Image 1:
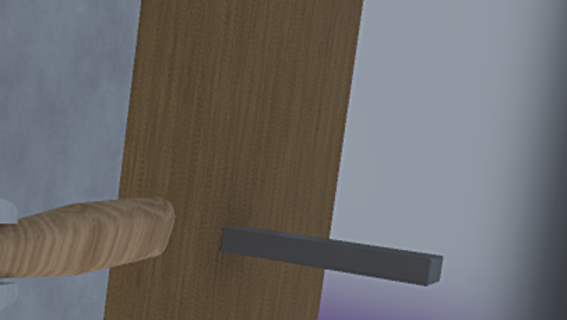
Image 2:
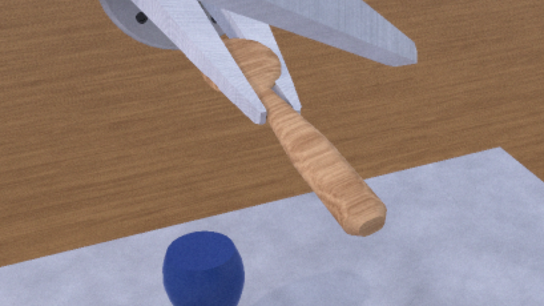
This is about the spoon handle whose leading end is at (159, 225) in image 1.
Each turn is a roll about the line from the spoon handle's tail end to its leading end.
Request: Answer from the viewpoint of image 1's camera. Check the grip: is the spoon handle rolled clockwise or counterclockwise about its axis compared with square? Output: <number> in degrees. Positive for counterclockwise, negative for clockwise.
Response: -20
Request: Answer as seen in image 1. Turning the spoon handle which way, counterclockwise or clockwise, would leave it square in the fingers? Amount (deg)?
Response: Counterclockwise, 20 deg
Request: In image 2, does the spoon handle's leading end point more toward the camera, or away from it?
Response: Toward
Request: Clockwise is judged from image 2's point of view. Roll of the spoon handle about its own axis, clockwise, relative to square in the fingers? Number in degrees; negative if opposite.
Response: -20
